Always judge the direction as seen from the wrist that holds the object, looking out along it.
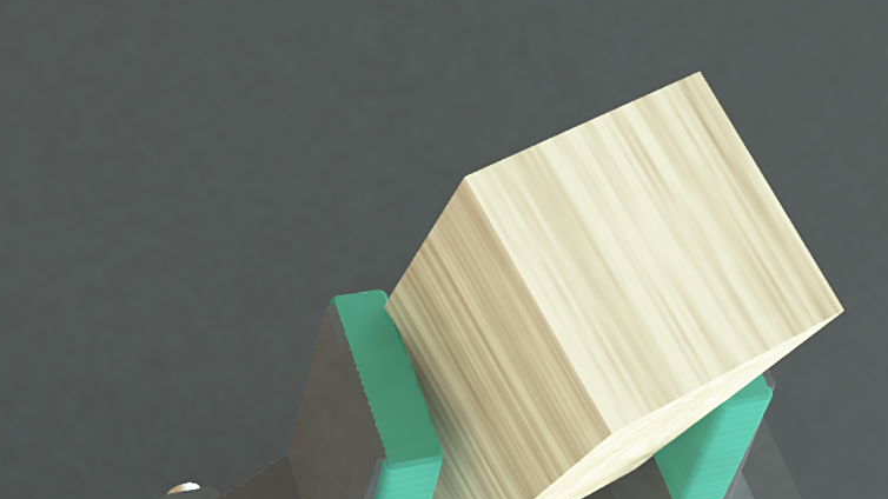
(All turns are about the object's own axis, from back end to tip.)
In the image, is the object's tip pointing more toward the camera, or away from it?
Toward
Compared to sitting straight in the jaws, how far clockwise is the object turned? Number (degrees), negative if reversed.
16
